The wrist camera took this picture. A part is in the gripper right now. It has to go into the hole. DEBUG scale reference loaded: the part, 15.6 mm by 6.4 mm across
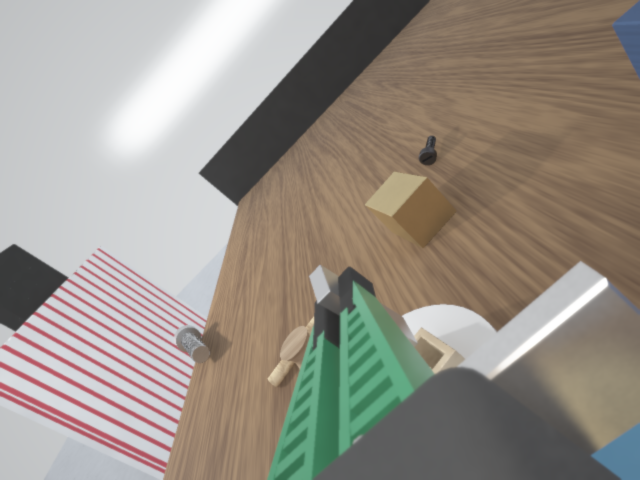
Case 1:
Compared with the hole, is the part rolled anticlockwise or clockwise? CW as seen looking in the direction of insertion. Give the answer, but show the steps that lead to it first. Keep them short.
Across its tip, its midline runs from [399, 339] to [410, 329]
Matched to the hole, that would run from [401, 341] to [409, 328]
So it's rolled about 20° clockwise
Answer: Clockwise

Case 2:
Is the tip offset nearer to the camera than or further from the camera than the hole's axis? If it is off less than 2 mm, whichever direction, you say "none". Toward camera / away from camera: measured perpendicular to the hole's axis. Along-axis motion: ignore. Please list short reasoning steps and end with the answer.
Tip at [405, 334], hole at [425, 351]
Gap along the axis ≈ 8.7 mm
Pushed straight in, it lands at [417, 345]
Its miss has a component of 9.9 px further from the camera
Scale that way ≈ 1.66 px/mm
Offset = 9.9 / 1.66 = 6.0 mm
Answer: Further

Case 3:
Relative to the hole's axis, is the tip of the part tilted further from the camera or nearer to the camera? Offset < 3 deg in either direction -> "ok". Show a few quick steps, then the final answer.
If it were straight, the part would be seen about 51° from end-on
It's seen about 43° from end-on
Its rear end leans 51 - 43 = 8° nearer to the camera, so its tip points further from the camera
Answer: Further

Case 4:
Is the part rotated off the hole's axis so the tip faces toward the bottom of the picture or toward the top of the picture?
Up

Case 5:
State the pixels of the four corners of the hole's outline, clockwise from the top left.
[420, 335], [444, 352], [431, 368], [408, 349]

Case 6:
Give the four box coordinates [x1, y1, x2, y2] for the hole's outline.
[408, 335, 444, 368]

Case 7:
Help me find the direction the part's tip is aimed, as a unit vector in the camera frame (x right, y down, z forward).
[0.72, 0.48, 0.51]

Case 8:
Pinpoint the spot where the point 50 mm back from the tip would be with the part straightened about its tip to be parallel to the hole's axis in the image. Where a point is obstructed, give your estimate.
[322, 263]
